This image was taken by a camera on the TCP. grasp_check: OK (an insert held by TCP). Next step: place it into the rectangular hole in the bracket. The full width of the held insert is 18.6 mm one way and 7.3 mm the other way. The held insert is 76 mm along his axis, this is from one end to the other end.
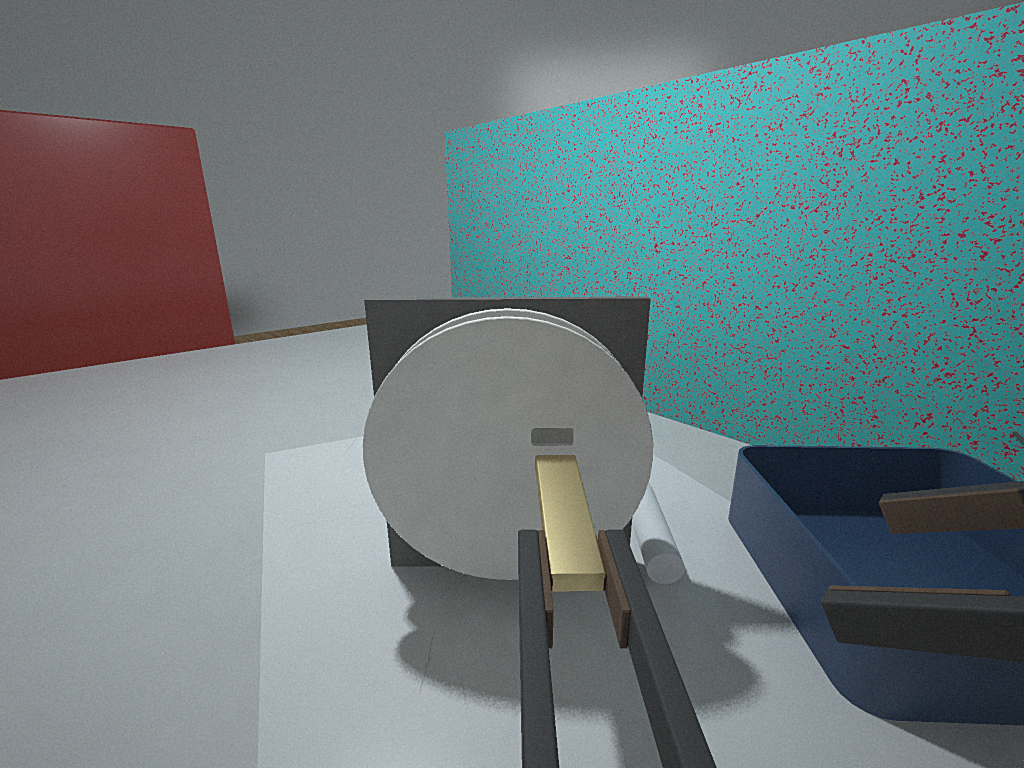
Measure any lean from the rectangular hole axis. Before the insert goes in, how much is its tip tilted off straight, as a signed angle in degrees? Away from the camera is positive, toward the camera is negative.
-3.6°
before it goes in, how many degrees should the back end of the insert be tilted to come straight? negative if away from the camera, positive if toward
+3.6°
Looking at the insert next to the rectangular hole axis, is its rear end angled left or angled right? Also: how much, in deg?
right, 0.2 degrees
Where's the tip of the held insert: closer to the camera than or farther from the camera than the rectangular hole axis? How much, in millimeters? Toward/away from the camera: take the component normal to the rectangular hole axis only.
farther, 4.7 mm
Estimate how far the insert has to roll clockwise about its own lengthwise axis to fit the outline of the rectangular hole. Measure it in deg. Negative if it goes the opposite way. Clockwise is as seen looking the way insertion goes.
-0.3
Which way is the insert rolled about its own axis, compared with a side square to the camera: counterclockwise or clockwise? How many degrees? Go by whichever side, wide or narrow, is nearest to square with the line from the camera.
clockwise, 11.0 degrees
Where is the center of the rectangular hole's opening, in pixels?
(552, 437)
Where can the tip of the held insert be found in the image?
(555, 460)
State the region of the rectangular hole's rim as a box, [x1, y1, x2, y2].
[530, 427, 574, 446]
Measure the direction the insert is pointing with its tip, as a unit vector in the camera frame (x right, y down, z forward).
[-0.02, -0.38, 0.93]
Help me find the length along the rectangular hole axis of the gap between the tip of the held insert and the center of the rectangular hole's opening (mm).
15.5 mm
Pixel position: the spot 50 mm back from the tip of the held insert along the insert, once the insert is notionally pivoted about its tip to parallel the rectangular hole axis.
(566, 524)
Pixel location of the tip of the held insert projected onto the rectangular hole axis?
(555, 451)
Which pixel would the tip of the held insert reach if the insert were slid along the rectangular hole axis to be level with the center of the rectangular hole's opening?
(552, 445)
